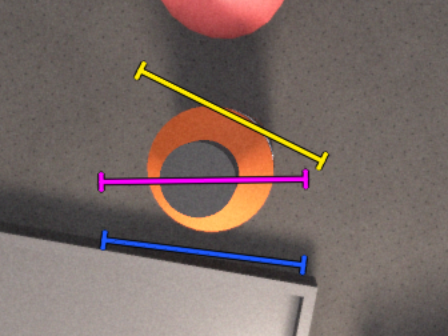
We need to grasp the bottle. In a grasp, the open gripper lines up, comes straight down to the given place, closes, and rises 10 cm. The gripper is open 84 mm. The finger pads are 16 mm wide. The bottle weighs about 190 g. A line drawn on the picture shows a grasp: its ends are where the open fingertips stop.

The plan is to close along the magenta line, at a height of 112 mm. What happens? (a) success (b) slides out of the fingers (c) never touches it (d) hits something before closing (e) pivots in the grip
a
